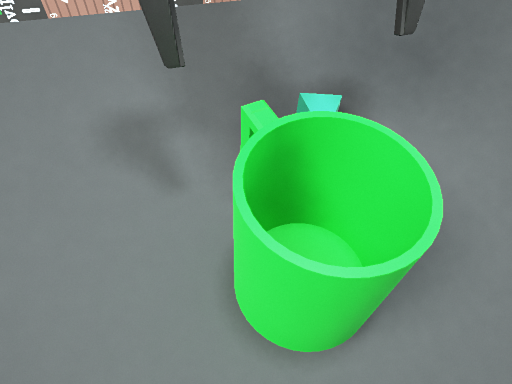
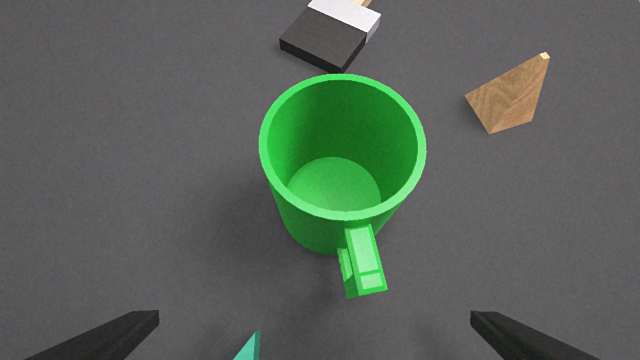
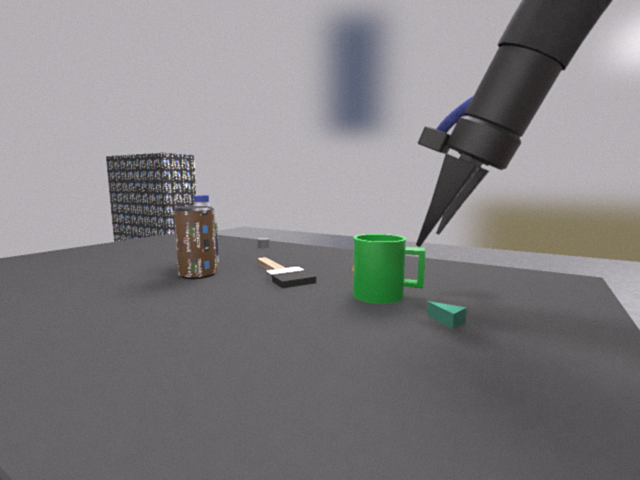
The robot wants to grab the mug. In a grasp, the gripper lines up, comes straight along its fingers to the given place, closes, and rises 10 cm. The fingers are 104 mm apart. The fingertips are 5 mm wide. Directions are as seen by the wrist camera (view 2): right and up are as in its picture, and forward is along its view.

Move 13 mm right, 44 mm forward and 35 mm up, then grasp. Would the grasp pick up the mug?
Yes.

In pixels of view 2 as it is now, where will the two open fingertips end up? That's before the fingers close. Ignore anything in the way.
[235, 201] and [452, 203]
